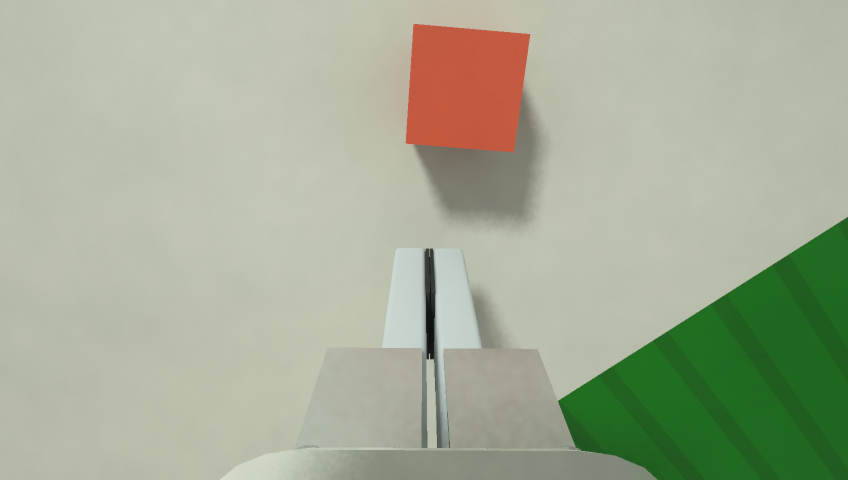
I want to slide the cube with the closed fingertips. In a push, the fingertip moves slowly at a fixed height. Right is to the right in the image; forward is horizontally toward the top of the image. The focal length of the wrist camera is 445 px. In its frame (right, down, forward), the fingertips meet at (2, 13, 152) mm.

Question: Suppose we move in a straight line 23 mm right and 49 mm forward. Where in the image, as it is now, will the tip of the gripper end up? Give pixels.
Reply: (503, 131)

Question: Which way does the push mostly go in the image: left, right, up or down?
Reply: up

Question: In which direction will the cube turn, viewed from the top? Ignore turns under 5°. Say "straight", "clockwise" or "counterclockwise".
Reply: counterclockwise

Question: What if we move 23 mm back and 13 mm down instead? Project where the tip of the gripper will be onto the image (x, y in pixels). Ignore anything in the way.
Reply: (428, 319)
